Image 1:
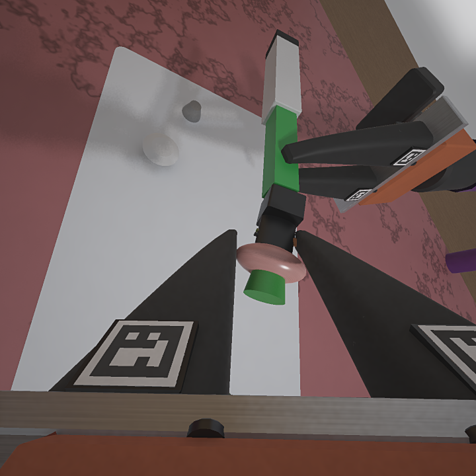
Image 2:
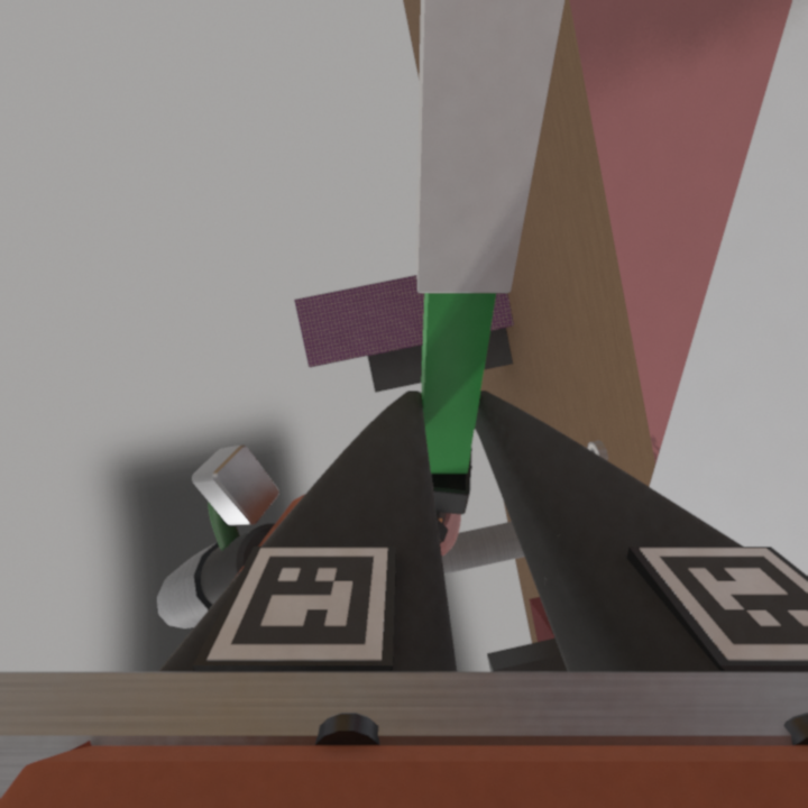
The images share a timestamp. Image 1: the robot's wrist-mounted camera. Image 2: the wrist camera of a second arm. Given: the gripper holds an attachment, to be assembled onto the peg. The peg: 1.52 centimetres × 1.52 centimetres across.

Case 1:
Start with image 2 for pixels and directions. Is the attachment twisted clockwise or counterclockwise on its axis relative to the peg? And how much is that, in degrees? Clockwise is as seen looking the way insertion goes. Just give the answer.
counterclockwise, 8°

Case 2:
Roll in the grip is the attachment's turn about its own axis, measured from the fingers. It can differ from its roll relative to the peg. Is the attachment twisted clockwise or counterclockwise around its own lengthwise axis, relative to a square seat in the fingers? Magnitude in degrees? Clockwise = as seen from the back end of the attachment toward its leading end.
clockwise, 15°

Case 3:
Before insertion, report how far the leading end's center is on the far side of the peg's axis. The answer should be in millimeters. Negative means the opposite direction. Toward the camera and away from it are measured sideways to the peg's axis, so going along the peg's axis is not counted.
-1.8

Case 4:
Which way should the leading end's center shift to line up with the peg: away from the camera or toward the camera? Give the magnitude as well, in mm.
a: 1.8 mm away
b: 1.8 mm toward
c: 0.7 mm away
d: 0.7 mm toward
a

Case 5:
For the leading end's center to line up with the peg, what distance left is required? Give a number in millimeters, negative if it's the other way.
0.3

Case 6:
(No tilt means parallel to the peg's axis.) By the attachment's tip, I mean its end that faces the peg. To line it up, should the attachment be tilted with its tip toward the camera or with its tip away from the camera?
Tilt it 9° with its tip away from the camera.
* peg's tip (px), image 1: [279, 194]
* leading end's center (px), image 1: [282, 200]
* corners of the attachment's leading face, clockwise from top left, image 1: [272, 182], [307, 195], [291, 215], [260, 204]
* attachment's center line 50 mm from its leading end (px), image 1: [267, 282]
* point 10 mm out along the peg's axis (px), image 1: [279, 208]
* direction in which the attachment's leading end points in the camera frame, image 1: [0.23, -0.82, 0.52]
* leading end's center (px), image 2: [442, 466]
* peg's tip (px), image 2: [442, 455]
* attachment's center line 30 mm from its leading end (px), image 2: [437, 504]
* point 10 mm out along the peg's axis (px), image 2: [440, 473]
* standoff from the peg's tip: 3.6 mm
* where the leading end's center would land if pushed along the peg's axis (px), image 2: [442, 459]
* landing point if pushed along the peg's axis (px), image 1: [282, 195]

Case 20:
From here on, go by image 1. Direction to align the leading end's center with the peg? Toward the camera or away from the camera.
toward

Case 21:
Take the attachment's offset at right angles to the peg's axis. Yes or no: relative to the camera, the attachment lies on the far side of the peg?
Yes
